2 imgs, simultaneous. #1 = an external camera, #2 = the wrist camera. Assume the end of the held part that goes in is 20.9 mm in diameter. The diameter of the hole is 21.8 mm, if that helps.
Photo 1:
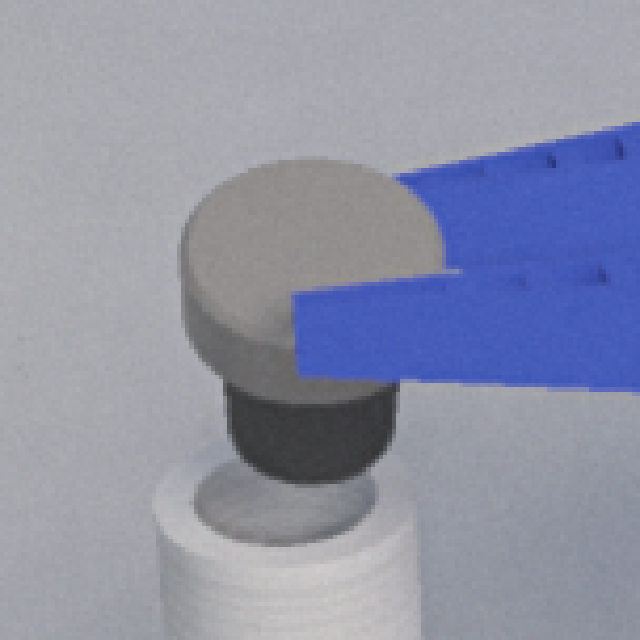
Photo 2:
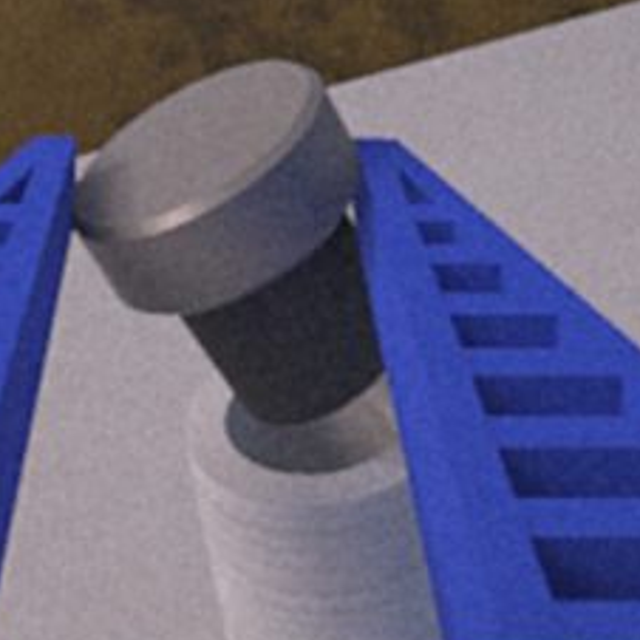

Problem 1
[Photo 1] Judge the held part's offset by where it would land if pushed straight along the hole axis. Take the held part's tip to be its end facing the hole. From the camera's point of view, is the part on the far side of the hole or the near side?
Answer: The far side
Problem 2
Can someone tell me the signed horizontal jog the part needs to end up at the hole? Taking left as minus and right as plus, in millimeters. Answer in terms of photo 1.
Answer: -3.6 mm
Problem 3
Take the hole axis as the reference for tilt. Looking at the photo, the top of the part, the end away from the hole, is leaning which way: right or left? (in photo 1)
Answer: right
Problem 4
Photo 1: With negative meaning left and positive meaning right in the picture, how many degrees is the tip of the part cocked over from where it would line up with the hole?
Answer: -2°
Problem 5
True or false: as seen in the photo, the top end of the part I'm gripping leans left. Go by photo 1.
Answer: False
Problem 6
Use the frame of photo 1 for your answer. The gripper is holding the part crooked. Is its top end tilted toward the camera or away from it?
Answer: toward
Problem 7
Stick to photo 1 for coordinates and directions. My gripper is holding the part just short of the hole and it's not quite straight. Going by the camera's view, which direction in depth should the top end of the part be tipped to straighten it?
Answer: Away from the camera
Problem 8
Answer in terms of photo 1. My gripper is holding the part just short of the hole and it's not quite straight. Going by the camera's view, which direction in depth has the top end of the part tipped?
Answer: Toward the camera
